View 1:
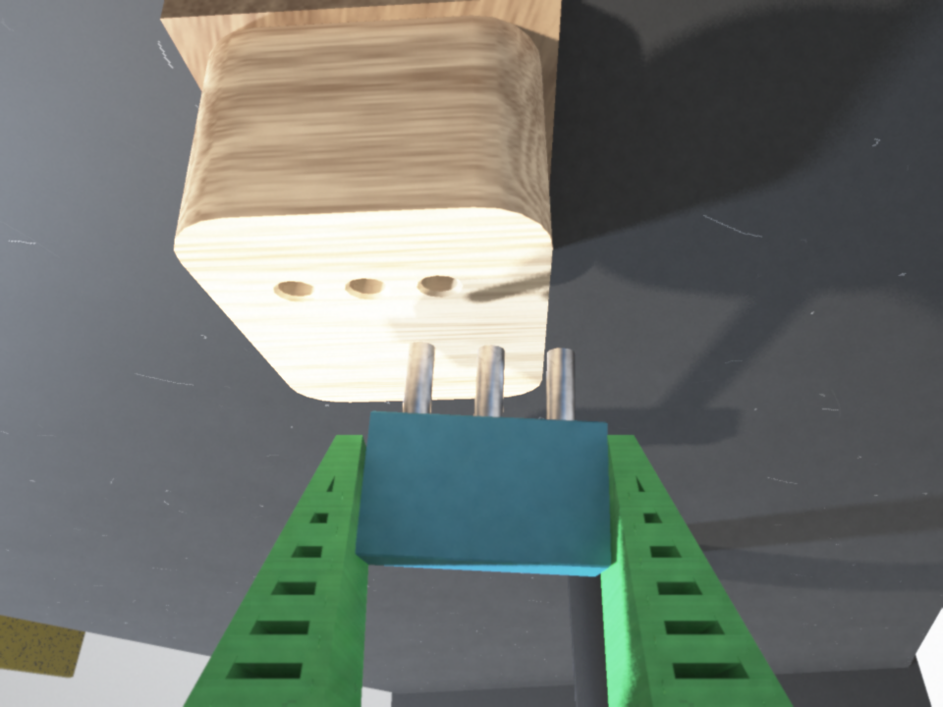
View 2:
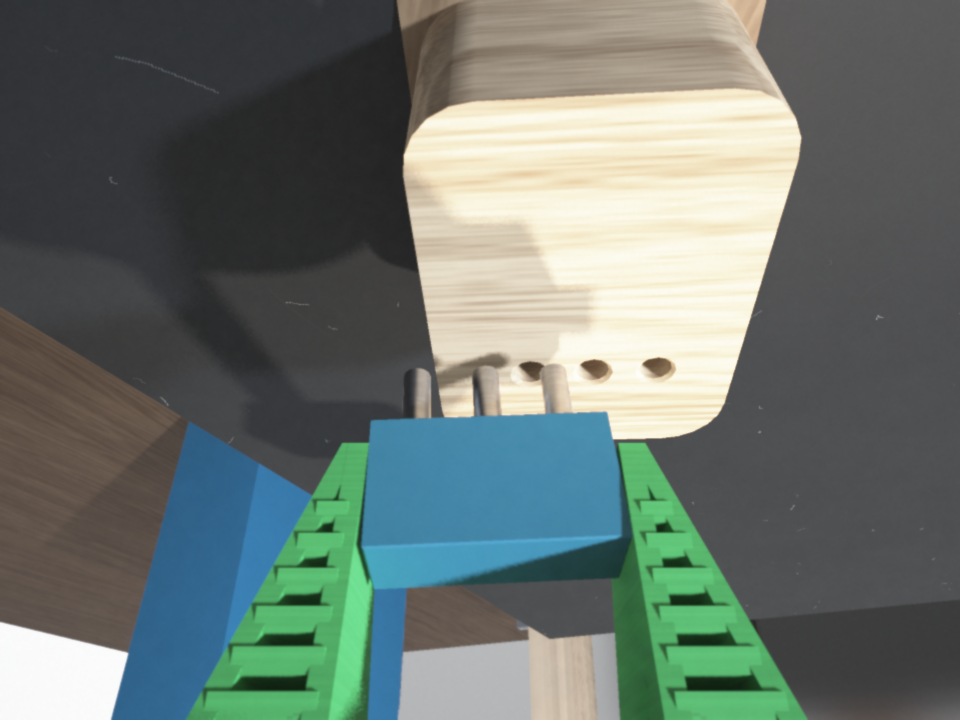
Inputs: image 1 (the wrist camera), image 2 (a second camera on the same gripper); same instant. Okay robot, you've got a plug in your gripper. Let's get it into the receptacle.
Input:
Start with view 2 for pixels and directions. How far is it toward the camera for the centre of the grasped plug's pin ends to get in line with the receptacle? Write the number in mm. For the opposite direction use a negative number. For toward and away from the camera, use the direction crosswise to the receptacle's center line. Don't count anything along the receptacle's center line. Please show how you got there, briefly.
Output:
View 2: leading end at (485, 374), receptacle at (592, 372)
View 1: leading end at (491, 350), receptacle at (367, 289)
Let g be the gap along the axis, d the offset away from view 2's camera, and s the offset to the right in view 2
s ≈ -19.7 mm
In view 2 it looks -1.9 mm out along the axis: 0.76 g + 0.65 d + 0.06 s = -1.9
In view 1 it looks 9.0 mm out along the axis: 0.88 g - 0.45 d + 0.12 s = 9.0
Solving: g = 7.7 mm, d = -10.1 mm
So: -10.1
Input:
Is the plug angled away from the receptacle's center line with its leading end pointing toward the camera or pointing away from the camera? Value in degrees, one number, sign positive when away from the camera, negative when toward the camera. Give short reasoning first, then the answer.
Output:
Leading end at (485, 374)
30 mm back along its center line: (495, 526)
If it were straight, that would be at (483, 527)
The difference has a component of 0.7 px away from the camera
At about 3.42 px/mm, that's 0.7 / 3.42 = 0.2 mm
Its tail end leans asin(0.2 / 30) = 0° that way
So: 0
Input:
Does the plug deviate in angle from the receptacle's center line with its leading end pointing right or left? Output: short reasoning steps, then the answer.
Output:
Leading end at (485, 374)
30 mm back along its center line: (495, 526)
If it were straight, that would be at (483, 527)
The difference has a component of 11.7 px right
At about 6.73 px/mm, that's 11.7 / 6.73 = 1.7 mm
Its tail end leans asin(1.7 / 30) = 3° that way, so its leading end points left
So: Left
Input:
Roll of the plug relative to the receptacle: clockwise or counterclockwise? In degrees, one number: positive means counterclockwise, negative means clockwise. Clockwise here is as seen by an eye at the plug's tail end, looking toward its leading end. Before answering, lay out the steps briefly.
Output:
Across its leading end, its midline runs from (404, 377) to (565, 371)
Matched to the receptacle, that would run from (405, 380) to (565, 368)
So it's rolled about 3° clockwise
So: -3
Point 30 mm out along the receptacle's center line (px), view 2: (609, 510)
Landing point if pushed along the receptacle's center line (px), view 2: (485, 342)
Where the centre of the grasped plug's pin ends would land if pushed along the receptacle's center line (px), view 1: (490, 309)
